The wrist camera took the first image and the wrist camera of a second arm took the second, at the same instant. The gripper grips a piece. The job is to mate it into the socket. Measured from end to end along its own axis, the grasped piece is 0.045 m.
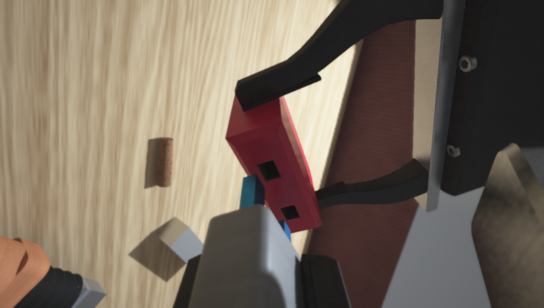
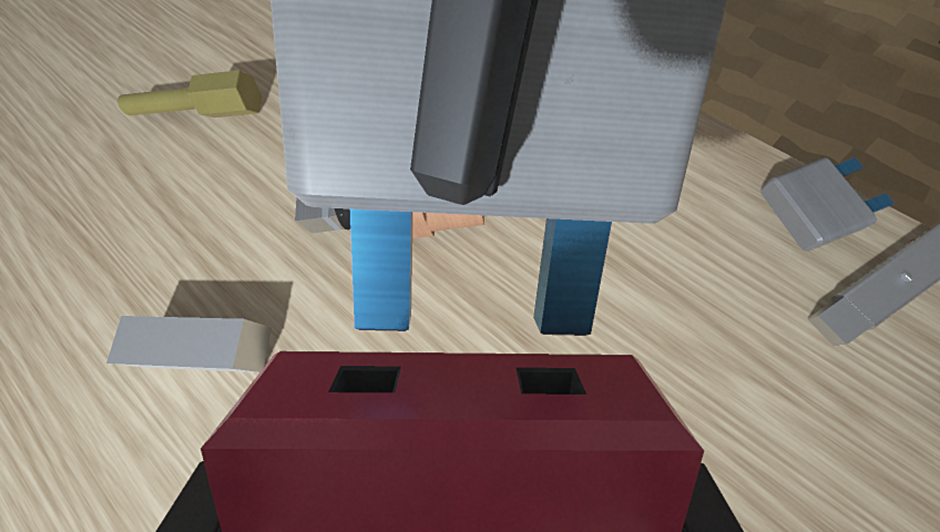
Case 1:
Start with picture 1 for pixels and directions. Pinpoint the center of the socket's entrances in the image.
[280, 193]
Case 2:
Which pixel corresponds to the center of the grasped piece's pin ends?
[269, 205]
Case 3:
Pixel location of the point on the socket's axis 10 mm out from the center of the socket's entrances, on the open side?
[282, 219]
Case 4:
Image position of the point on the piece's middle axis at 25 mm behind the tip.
[269, 290]
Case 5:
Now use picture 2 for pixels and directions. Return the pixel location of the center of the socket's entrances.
[458, 379]
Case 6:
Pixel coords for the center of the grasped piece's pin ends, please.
[474, 327]
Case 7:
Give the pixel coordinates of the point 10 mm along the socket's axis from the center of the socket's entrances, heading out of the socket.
[459, 304]
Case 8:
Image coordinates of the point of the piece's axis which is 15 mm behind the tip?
[483, 207]
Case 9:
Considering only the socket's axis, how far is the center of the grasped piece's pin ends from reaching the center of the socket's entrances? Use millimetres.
5.2 mm
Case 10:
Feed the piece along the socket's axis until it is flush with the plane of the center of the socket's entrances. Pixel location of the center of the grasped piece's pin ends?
[472, 362]
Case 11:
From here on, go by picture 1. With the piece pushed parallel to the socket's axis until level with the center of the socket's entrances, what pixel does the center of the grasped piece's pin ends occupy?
[268, 192]
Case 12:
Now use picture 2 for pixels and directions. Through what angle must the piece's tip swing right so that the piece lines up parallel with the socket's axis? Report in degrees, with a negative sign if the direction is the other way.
2
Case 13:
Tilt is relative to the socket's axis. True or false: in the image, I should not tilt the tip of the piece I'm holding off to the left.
True
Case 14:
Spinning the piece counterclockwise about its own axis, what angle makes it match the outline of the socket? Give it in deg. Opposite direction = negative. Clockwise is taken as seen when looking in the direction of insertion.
-3
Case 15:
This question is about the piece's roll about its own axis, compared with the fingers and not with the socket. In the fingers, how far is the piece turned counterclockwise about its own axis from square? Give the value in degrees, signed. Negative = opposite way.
24
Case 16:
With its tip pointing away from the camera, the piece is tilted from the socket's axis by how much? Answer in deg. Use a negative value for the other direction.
0
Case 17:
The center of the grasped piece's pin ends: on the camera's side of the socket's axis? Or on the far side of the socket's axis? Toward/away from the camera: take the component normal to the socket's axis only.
far side
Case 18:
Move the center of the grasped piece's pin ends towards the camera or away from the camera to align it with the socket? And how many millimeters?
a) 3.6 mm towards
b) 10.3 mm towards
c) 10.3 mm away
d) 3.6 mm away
a
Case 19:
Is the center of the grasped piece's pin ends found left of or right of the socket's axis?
right
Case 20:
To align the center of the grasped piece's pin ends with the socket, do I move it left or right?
left
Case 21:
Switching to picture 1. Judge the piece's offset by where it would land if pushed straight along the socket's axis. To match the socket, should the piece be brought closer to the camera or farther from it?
Farther
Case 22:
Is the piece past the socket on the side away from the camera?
No
